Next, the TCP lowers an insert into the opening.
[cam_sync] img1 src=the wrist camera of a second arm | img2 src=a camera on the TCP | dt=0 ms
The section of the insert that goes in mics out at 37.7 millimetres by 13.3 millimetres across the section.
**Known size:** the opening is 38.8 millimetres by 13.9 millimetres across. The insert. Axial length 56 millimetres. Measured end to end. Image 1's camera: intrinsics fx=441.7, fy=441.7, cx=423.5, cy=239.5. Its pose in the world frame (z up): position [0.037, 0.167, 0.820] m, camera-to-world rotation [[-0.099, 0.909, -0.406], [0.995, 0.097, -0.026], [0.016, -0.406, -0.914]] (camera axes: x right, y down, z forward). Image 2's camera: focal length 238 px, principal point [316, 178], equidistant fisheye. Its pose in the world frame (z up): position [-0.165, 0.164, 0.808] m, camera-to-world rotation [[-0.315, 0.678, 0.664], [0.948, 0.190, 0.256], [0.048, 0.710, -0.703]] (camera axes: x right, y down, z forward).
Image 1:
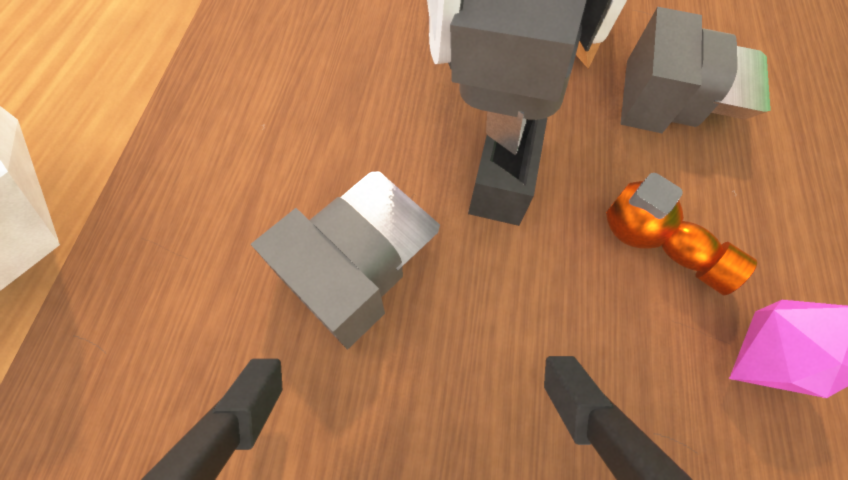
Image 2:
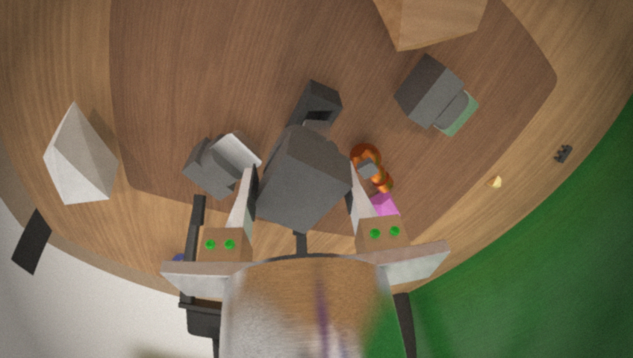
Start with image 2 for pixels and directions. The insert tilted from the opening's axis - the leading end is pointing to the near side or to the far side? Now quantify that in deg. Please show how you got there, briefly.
If it were straight, the insert would be seen about 35° from end-on
It's seen about 33° from end-on
Its back end leans 35 - 33 = 2° to the near side, so its leading end points to the far side
=> Far side, 2°
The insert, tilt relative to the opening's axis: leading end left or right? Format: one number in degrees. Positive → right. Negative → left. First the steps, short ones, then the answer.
Leading end at [305, 136]
50 mm back along its center line: [297, 191]
If it were straight, that would be at [306, 194]
The difference has a component of 8.9 px left
At about 2.05 px/mm, that's 8.9 / 2.05 = 4.3 mm
Its back end leans asin(4.3 / 50) = 5° that way, so its leading end points right
=> 5
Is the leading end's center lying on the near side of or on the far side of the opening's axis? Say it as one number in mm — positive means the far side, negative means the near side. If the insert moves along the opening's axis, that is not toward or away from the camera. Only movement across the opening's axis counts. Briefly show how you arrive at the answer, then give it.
Image 2: leading end at [305, 136], opening at [310, 129]
Image 1: leading end at [510, 117], opening at [514, 139]
Let g be the gap along the axis, d the offset away from image 2's camera, and s the offset to the right in image 2
s ≈ -3.5 mm
In image 2 it looks 4.0 mm out along the axis: 0.55 g + 0.83 d + 0.02 s = 4.0
In image 1 it looks 7.5 mm out along the axis: 0.62 g - 0.66 d + 0.42 s = 7.5
Solving: g = 11.5 mm, d = -2.7 mm
=> -2.7
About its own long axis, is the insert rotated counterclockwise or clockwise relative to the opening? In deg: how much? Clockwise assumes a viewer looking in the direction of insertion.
Clockwise, 4°
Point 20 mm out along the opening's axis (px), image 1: [525, 106]
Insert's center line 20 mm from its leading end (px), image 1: [515, 78]
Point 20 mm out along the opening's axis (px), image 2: [311, 147]
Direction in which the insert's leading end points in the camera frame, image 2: [0.04, -0.68, 0.73]
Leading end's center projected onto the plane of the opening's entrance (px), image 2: [305, 126]
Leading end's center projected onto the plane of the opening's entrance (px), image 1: [504, 135]
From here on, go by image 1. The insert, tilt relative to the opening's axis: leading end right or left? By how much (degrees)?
Right, 6°
